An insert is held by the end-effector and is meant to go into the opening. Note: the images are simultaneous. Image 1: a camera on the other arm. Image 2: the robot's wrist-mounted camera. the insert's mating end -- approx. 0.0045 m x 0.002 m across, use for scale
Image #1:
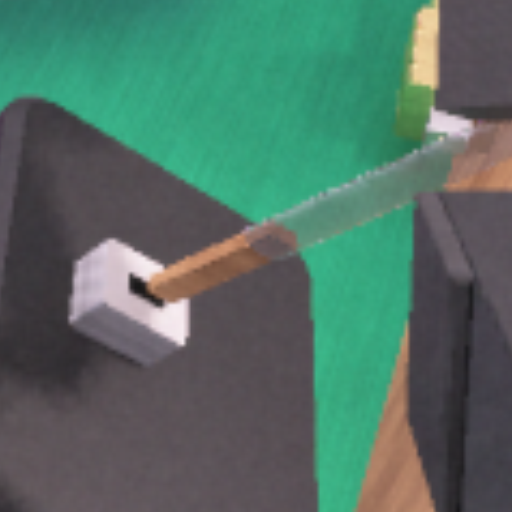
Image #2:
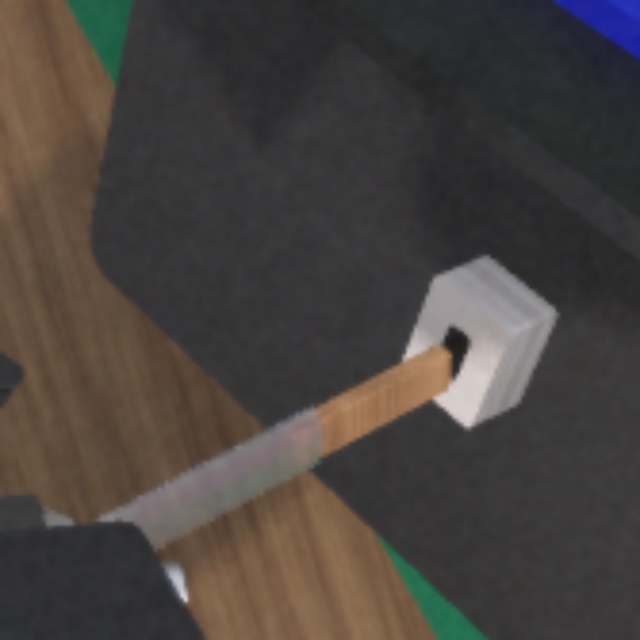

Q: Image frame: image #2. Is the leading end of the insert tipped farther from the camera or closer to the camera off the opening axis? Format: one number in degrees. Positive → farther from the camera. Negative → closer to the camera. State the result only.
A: -9
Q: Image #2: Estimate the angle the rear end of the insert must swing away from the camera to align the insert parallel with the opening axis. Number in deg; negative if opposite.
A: -9
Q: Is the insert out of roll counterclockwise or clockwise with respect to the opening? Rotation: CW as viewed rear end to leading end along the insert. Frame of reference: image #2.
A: Counterclockwise
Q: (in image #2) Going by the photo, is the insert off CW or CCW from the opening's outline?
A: It's off 10° CCW.
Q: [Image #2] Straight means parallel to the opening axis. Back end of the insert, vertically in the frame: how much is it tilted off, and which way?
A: 3°, down
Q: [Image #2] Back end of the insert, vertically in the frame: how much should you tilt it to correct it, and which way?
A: 3°, up
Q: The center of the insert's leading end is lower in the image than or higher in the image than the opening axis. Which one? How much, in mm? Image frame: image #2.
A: 0.8 mm lower
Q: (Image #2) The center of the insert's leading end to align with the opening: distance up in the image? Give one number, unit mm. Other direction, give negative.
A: 0.8
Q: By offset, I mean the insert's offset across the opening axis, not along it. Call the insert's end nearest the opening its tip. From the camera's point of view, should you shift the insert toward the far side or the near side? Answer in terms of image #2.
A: The near side
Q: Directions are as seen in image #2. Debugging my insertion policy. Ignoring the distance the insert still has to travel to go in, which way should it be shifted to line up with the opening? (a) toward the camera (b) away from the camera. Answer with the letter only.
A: a
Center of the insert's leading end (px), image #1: (160, 290)
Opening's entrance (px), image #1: (147, 291)
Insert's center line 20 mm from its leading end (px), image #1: (305, 225)
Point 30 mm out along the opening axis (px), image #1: (339, 158)
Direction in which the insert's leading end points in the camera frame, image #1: [-0.76, 0.41, 0.51]
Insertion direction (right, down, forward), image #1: [-0.65, 0.52, 0.56]
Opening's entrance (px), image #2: (452, 352)
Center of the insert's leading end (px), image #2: (443, 366)
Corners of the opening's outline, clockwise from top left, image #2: (450, 322), (471, 340), (454, 382), (434, 365)
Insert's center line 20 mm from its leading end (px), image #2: (260, 463)
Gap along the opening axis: 0.9 mm
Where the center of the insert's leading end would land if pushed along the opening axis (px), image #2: (450, 363)
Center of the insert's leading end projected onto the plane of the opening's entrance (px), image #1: (154, 294)
